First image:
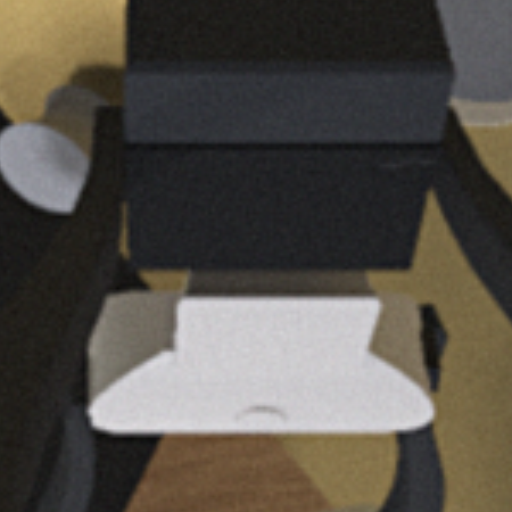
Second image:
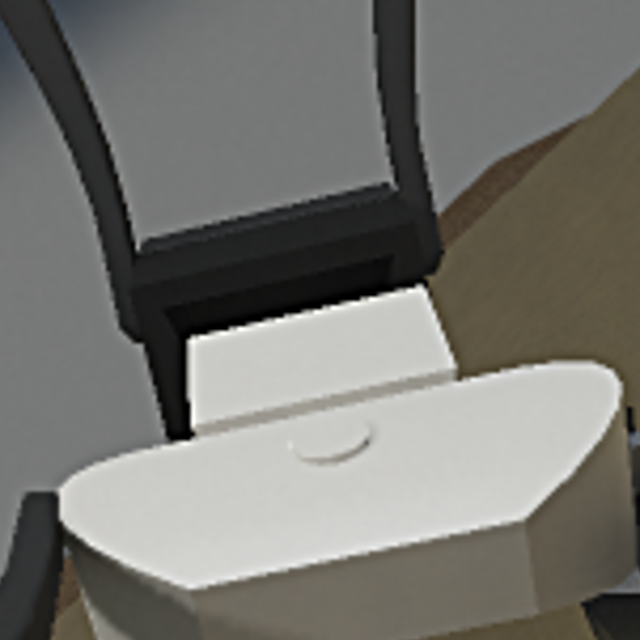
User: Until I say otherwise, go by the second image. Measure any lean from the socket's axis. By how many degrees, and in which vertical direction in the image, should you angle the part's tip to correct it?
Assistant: 9° down

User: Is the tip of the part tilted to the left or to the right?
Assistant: The tip is tilted to the left.

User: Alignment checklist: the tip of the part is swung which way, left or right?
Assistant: left

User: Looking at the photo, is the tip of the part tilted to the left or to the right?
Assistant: To the left.

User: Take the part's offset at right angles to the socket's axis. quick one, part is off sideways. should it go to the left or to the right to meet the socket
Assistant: to the left
